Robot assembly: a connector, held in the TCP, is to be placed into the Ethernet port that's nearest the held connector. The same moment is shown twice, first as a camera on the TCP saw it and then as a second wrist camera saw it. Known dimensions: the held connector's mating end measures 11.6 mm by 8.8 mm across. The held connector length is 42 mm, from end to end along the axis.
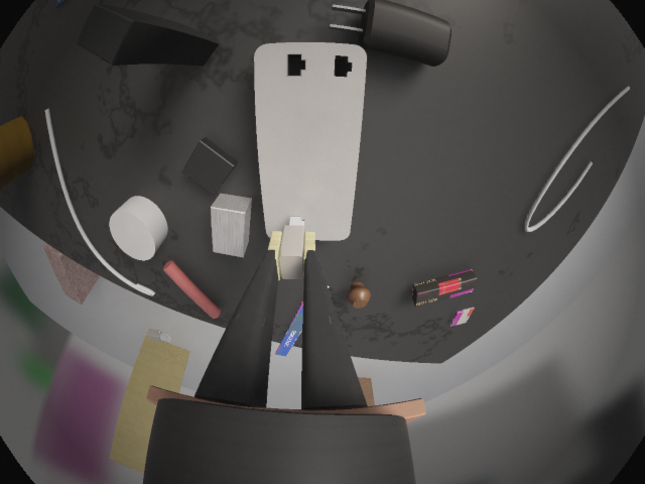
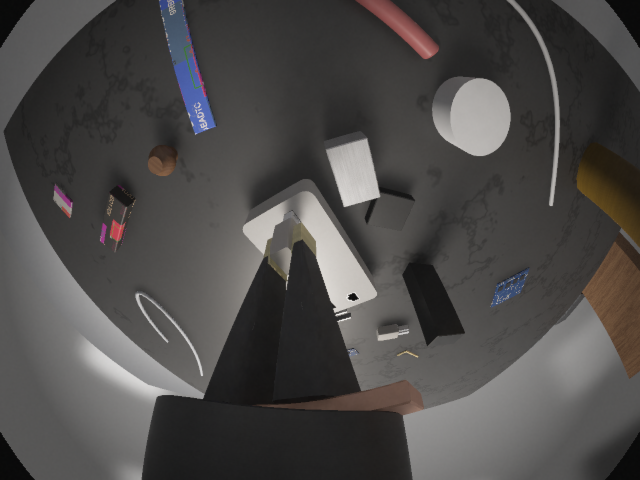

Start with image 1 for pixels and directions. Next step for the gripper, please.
It's lined up and straight, so push it straight in.
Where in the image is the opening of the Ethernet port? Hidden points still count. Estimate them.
(295, 223)
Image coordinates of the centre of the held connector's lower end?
(295, 223)
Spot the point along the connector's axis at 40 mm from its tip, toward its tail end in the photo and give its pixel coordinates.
(292, 265)
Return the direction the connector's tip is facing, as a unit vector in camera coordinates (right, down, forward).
[-0.04, -0.62, 0.78]
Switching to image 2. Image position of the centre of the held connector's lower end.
(293, 218)
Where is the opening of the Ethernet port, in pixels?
(293, 218)
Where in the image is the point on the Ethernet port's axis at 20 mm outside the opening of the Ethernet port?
(291, 236)
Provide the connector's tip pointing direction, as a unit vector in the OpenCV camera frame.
[-0.02, -0.61, 0.80]
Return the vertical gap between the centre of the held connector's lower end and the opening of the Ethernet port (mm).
0.2 mm
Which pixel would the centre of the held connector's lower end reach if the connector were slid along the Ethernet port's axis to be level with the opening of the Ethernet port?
(293, 218)
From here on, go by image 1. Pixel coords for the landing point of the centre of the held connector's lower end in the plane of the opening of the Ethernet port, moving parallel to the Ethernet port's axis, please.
(295, 223)
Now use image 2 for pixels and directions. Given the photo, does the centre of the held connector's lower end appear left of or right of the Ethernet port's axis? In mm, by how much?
left, 0.1 mm
